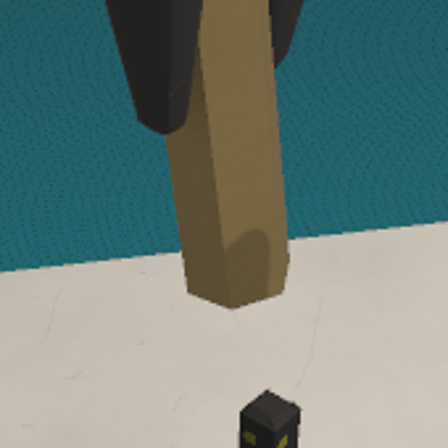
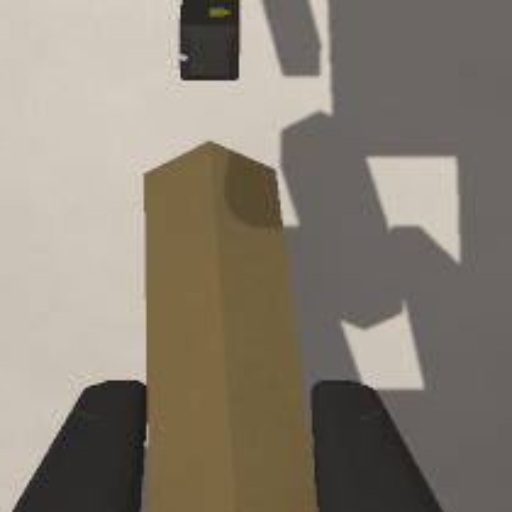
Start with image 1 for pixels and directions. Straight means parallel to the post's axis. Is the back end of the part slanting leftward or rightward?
It slants leftward.
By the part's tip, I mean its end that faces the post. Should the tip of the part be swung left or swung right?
It should be swung left.
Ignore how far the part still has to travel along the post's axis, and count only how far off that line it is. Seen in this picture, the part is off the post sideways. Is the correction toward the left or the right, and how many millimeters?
Toward the right, 5.4 mm
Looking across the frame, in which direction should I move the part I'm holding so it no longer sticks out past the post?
To the right.
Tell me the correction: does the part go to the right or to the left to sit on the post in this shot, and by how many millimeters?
To the right, 5.4 millimeters
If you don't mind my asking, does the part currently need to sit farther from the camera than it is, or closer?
closer
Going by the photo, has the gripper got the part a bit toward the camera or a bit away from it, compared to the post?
A bit away from the camera, 3.4 mm.
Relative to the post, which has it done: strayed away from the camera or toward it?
away
